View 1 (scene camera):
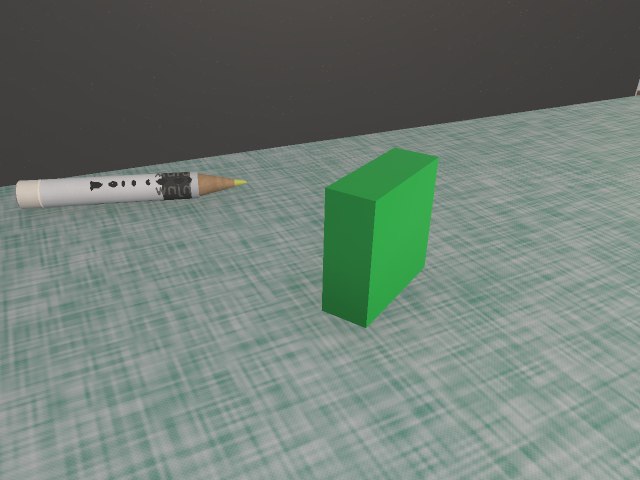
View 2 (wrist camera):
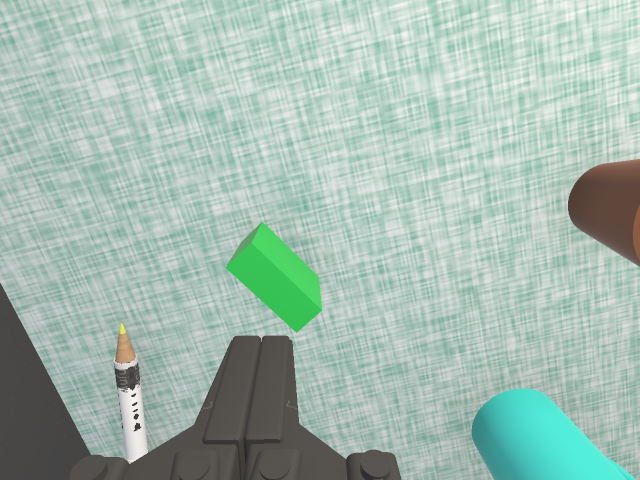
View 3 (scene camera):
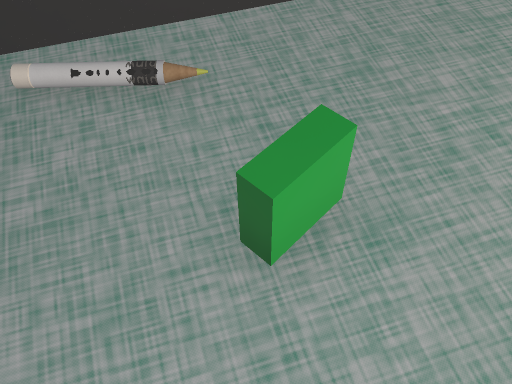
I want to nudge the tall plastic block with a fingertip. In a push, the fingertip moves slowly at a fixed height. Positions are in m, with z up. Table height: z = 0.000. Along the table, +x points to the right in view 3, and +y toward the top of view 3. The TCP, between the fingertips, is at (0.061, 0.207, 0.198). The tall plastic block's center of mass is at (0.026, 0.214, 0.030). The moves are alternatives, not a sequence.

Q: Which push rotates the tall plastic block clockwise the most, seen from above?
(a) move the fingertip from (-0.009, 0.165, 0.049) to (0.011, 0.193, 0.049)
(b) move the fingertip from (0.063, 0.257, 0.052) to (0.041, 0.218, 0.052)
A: (b)

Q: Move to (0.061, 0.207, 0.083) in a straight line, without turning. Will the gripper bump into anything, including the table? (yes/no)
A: no
